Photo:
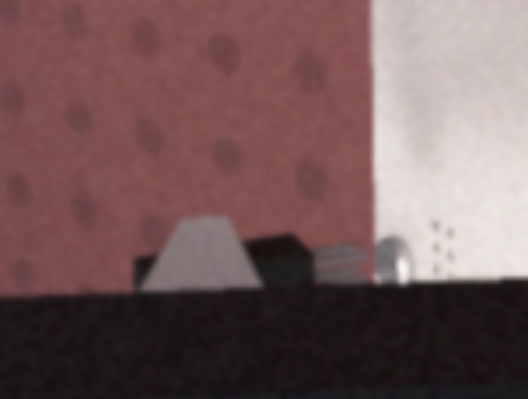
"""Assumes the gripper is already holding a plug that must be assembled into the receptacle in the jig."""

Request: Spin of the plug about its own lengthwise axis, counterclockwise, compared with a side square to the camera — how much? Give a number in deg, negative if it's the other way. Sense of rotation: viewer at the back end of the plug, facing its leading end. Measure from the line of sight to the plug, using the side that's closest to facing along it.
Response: -26

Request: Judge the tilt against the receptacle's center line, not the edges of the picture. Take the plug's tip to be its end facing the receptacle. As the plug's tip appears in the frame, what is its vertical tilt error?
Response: Tip tilted down

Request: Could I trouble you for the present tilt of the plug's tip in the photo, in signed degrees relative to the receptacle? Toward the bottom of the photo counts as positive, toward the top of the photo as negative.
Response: +5°

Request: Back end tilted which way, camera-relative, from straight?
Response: Away from the camera.

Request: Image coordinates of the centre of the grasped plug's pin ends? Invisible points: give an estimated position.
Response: (360, 273)

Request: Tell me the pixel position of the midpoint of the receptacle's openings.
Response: (441, 251)

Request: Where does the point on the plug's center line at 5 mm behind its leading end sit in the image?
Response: (314, 281)

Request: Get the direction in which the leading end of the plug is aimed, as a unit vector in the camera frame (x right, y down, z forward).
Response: [0.96, -0.09, 0.28]

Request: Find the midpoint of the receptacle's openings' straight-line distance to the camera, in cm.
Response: 17.2 cm

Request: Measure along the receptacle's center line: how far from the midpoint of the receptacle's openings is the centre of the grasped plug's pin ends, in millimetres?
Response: 10 mm

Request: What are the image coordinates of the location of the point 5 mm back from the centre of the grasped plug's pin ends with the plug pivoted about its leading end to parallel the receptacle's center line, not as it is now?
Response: (319, 285)

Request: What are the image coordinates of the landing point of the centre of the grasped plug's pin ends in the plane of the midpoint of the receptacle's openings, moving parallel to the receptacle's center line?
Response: (442, 251)

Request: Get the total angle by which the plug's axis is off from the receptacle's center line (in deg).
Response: 12
